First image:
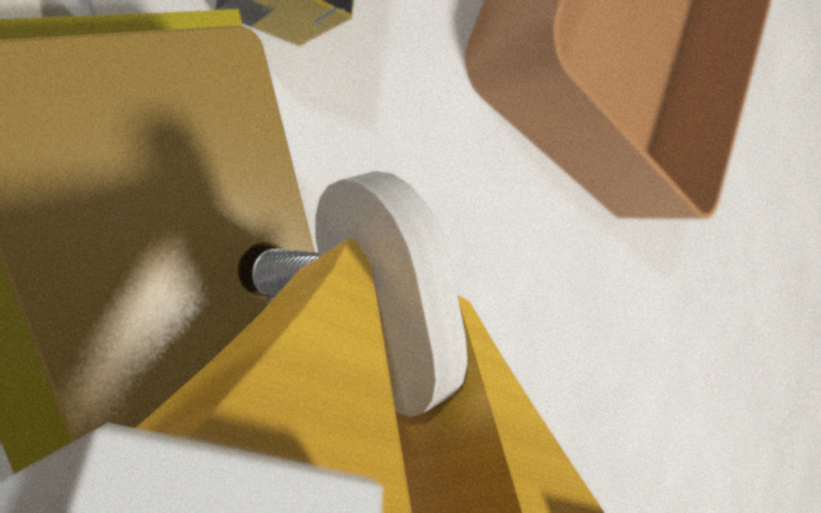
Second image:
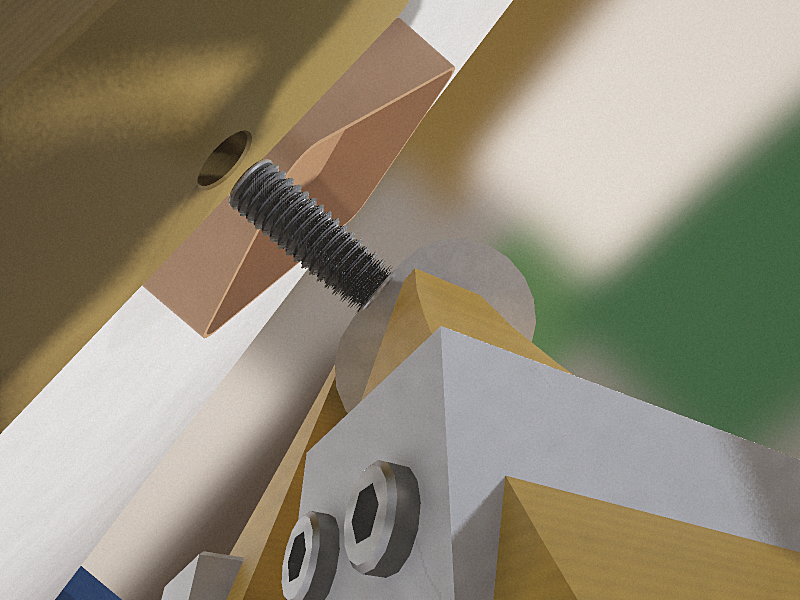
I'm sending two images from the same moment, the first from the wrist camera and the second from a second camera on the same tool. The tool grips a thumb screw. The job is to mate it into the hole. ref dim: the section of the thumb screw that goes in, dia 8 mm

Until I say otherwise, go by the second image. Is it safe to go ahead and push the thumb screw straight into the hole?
Yes. It's lined up and straight, so push it straight in.
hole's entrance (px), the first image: (265, 270)
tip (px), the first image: (275, 272)
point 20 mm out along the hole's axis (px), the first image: (323, 282)
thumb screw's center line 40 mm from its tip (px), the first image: (437, 305)
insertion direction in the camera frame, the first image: [-0.61, -0.06, 0.79]
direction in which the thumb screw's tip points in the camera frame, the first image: [-0.61, -0.06, 0.79]
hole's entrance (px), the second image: (225, 161)
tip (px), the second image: (249, 181)
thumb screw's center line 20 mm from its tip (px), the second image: (369, 285)
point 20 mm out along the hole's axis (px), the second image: (345, 265)
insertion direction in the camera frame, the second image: [-0.76, -0.65, -0.03]
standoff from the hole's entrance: 4 mm
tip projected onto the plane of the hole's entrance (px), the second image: (225, 161)
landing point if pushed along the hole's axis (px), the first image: (265, 270)
